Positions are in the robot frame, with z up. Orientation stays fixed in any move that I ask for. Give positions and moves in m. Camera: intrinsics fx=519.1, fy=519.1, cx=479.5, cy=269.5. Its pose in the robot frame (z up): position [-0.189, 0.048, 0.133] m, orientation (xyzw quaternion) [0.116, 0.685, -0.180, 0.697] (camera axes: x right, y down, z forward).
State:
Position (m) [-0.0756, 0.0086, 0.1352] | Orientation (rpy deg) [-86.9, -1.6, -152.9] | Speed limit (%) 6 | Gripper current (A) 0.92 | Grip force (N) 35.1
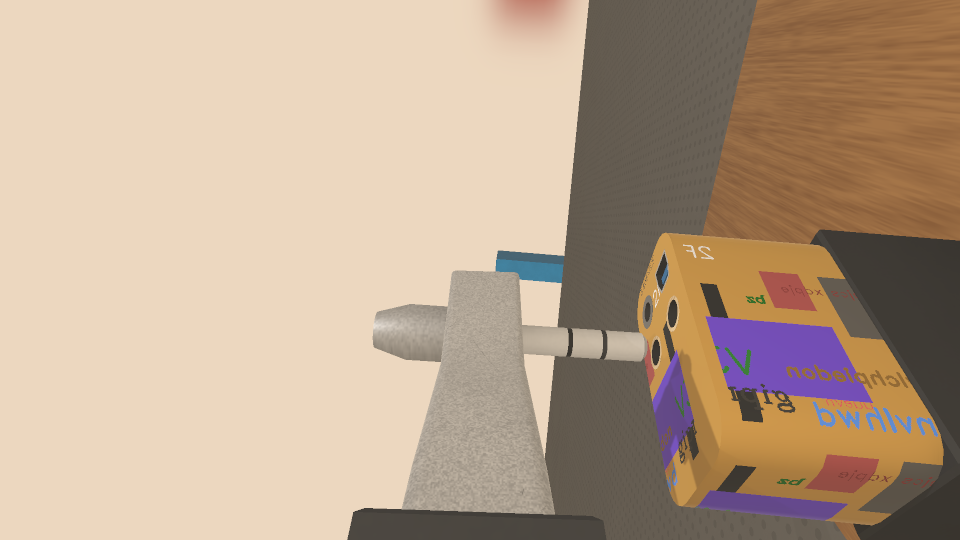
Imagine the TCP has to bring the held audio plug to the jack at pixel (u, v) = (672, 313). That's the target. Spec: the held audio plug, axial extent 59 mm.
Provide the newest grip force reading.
35.1 N
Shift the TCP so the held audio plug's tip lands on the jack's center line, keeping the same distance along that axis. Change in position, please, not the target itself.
[0.0111, -0.0129, 0.0000]
